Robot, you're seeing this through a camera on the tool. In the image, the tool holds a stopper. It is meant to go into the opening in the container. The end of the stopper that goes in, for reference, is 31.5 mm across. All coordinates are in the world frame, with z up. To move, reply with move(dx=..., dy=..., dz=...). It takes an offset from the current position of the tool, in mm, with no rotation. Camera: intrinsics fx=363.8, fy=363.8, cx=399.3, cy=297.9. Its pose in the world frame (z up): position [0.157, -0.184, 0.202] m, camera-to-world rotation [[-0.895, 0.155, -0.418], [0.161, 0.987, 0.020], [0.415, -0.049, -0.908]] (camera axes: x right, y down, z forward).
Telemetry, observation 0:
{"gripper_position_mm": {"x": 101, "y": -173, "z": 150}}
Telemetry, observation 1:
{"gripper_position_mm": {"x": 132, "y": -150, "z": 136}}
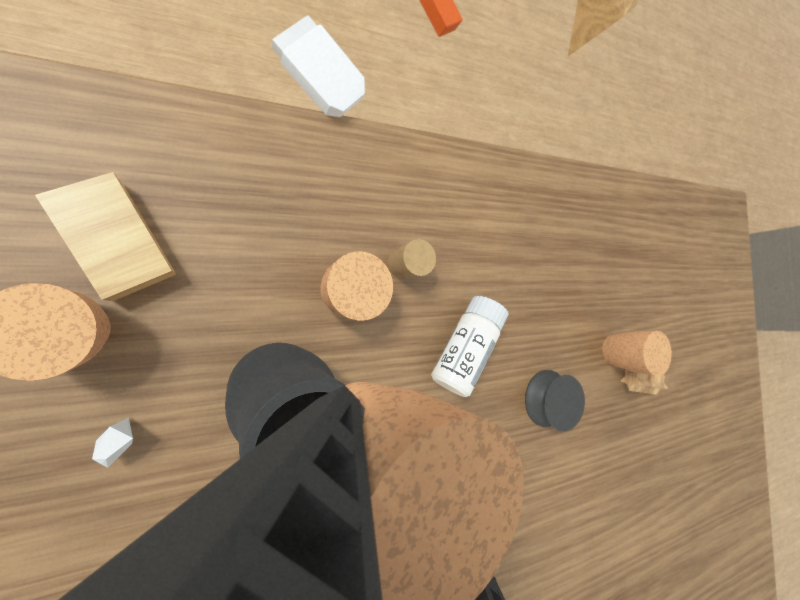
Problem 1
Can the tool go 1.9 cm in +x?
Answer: move(dx=19, dy=0, dz=0)
